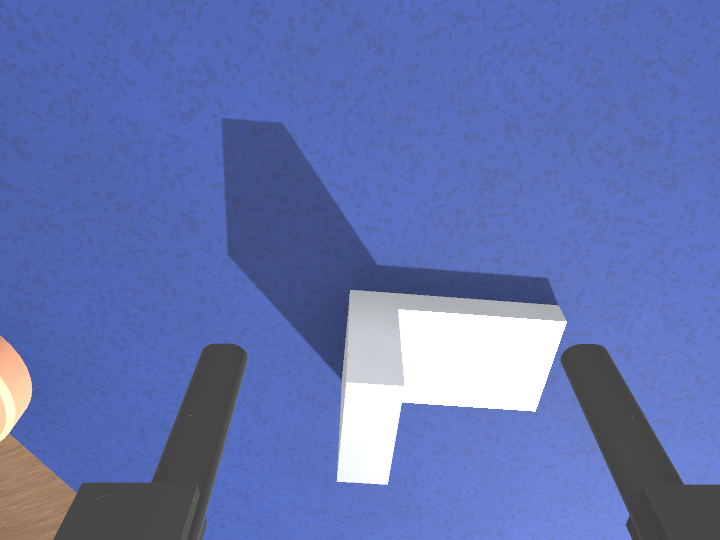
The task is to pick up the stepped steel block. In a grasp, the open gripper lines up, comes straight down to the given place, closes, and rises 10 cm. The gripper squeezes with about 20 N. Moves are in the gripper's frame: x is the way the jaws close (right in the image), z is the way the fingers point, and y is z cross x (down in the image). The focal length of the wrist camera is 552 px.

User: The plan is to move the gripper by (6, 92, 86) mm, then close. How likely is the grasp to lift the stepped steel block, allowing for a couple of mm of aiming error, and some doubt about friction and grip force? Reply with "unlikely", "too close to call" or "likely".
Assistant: likely
